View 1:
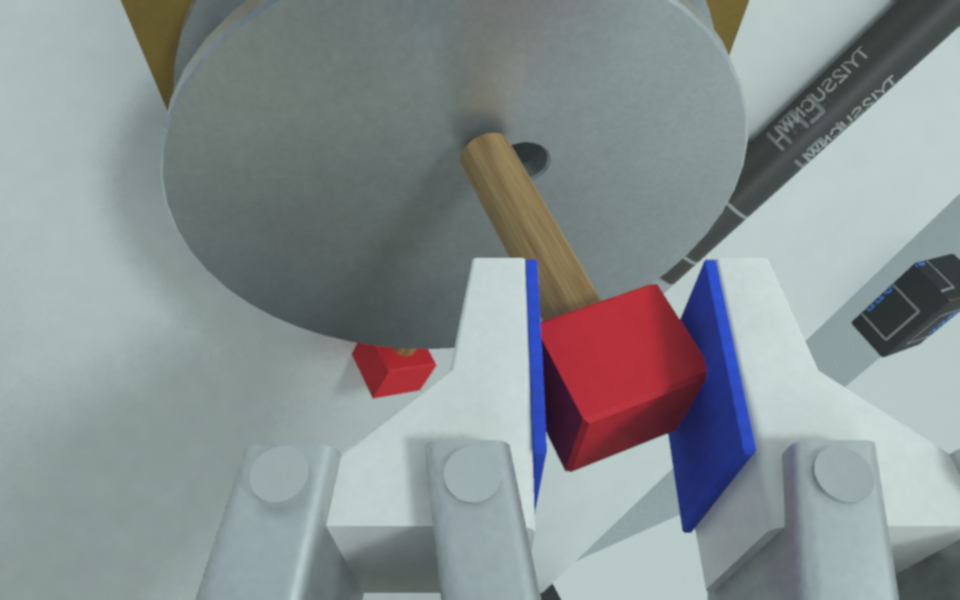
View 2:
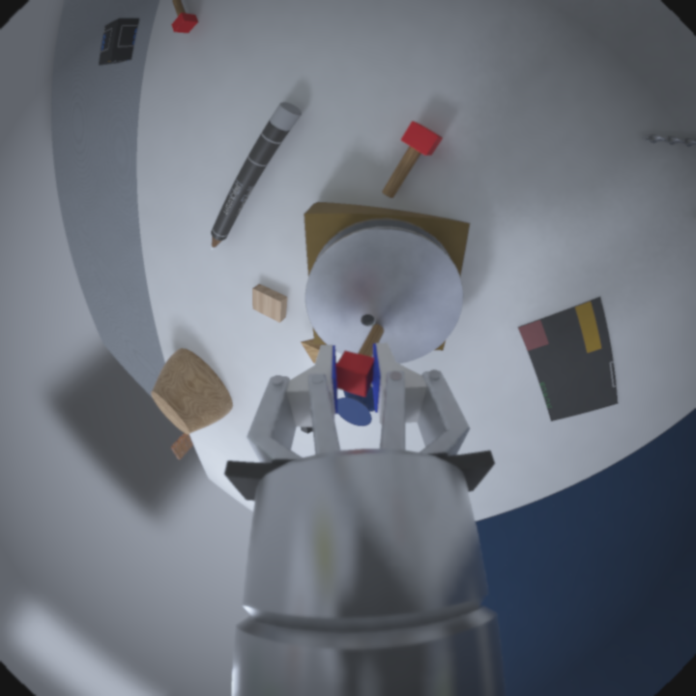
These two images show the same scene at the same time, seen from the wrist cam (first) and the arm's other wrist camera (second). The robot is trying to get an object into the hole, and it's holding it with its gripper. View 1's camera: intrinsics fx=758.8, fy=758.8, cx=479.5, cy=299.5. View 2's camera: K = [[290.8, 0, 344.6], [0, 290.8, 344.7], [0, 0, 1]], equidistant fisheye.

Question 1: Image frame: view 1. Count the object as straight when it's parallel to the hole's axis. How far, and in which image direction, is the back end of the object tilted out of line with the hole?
16° to the right

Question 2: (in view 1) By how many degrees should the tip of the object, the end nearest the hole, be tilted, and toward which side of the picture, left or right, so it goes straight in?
16° to the right

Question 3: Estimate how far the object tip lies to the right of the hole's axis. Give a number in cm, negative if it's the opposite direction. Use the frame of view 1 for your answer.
-0.47

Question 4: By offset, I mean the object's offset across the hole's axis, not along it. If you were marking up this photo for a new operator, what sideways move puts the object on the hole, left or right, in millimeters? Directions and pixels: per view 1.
Right, 4.7 mm

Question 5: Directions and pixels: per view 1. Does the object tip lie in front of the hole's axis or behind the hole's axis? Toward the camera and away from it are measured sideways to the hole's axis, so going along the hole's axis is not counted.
In front

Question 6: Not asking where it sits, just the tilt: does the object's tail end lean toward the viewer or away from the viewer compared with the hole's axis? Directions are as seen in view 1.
Away

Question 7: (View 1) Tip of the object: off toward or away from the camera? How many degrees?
Toward, 3°
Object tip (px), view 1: [484, 153]
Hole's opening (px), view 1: [522, 163]
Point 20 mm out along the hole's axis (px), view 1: [544, 284]
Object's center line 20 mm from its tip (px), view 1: [550, 272]
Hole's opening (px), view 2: [368, 320]
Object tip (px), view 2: [377, 329]
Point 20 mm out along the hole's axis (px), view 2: [366, 344]
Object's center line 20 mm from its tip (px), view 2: [366, 352]
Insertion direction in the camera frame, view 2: [0.09, -0.63, 0.77]
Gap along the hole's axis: 0.20 cm
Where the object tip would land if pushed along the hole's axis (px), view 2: [377, 327]
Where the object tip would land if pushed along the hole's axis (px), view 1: [482, 142]

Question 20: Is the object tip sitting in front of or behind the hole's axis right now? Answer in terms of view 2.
Behind

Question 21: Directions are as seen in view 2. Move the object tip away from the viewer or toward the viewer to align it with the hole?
Toward

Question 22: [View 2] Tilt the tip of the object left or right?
Left

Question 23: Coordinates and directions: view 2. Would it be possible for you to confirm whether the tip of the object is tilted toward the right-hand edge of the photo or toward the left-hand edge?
It is tilted toward the right-hand edge.

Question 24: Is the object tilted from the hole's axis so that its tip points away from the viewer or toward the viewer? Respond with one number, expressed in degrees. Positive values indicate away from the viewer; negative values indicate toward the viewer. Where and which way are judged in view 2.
1

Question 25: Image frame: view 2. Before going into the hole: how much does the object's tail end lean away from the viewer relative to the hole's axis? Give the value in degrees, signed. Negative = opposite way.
-1
